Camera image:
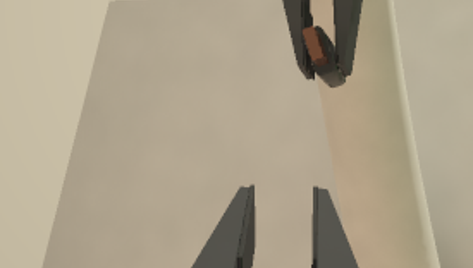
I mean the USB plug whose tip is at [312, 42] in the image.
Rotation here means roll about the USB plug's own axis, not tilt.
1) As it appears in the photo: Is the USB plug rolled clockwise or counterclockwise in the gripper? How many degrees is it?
counterclockwise, 15 degrees

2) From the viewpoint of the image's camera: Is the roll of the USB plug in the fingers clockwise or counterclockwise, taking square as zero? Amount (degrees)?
counterclockwise, 15 degrees
